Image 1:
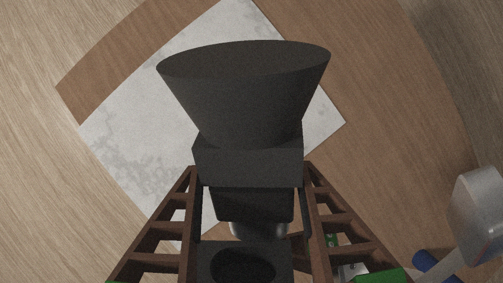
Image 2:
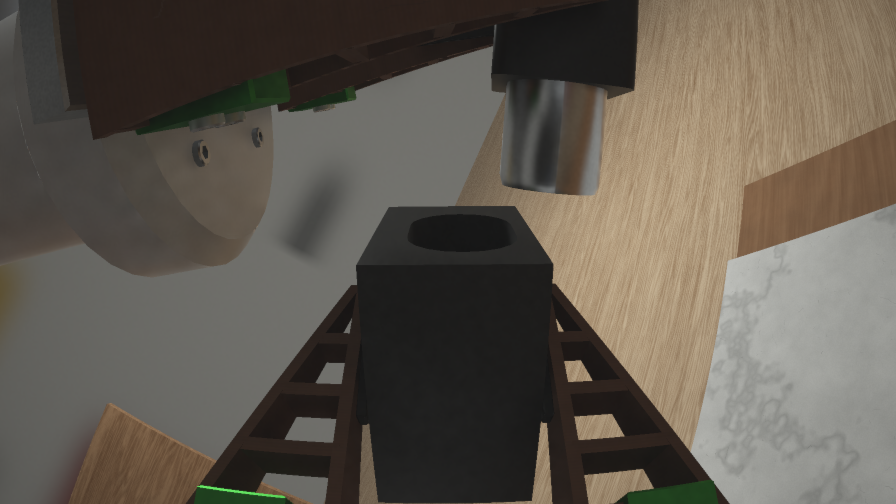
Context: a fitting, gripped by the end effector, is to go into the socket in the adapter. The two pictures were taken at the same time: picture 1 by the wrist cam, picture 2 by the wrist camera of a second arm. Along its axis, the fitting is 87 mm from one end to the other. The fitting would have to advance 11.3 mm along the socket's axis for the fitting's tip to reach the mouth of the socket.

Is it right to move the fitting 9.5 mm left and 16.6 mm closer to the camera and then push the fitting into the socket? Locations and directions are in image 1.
No. Swing the fitting's back end 3 degrees right and 5 degrees closer to the camera, pivoting on its leading end. Twist it 5 degrees counterclockwise, as seen from its back end. Then make that move, and push it straight in.
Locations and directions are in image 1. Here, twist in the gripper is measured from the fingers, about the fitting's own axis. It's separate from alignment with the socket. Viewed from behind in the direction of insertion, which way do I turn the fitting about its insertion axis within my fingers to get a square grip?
Anticlockwise
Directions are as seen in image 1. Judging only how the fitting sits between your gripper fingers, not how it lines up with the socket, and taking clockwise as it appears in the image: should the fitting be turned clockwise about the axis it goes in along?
No
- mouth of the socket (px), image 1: [243, 267]
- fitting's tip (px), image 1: [259, 227]
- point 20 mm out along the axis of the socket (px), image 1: [240, 248]
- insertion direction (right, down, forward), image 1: [0.03, 0.77, 0.64]
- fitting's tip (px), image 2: [546, 186]
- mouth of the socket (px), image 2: [461, 230]
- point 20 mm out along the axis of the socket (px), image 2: [461, 140]
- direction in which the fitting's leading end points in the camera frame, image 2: [-0.07, 0.97, 0.23]
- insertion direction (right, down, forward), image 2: [0.01, 0.96, 0.28]
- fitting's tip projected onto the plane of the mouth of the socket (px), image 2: [544, 239]
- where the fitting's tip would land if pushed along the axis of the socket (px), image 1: [259, 238]
